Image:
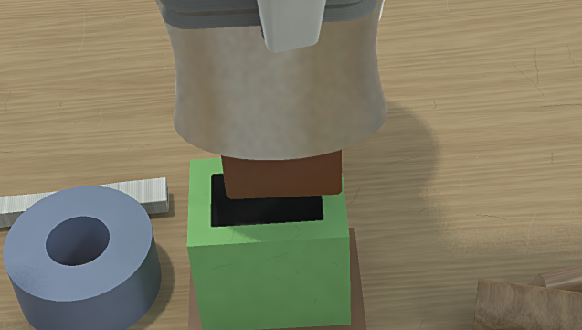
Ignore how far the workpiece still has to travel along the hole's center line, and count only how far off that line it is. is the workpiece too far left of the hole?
no
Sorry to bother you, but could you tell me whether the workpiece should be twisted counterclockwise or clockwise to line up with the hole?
Counterclockwise
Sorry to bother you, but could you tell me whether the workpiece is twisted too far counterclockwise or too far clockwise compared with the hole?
Clockwise
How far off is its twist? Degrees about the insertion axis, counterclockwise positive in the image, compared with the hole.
-2
